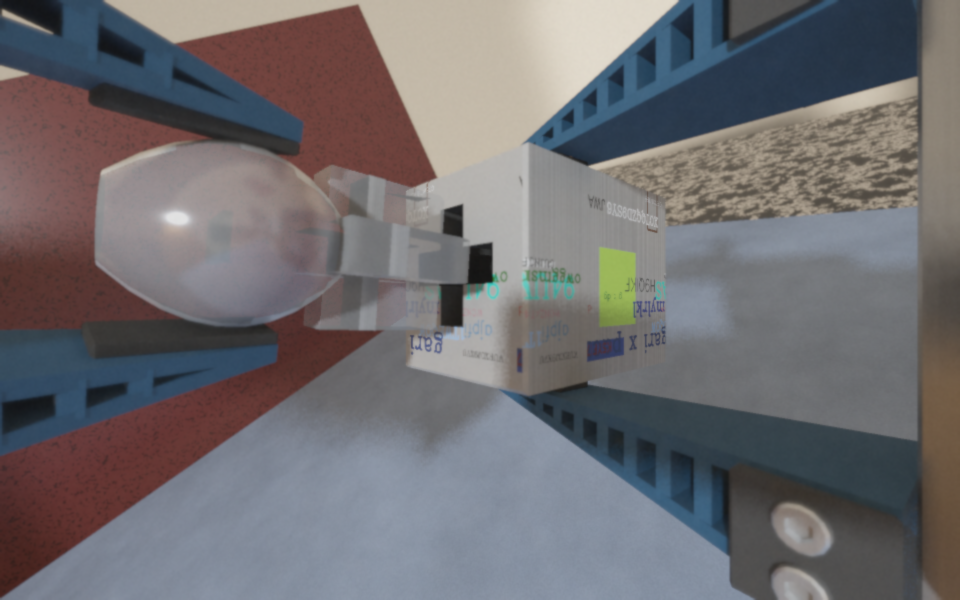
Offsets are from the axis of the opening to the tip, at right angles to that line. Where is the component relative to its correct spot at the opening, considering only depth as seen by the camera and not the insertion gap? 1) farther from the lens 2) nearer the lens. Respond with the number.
2
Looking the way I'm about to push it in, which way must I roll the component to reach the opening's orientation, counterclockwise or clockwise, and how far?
Counterclockwise, 2°.
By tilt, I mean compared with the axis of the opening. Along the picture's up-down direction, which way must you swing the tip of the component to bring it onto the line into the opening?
Upward
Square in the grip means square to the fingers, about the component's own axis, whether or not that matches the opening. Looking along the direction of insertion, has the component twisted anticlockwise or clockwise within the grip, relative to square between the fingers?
anticlockwise
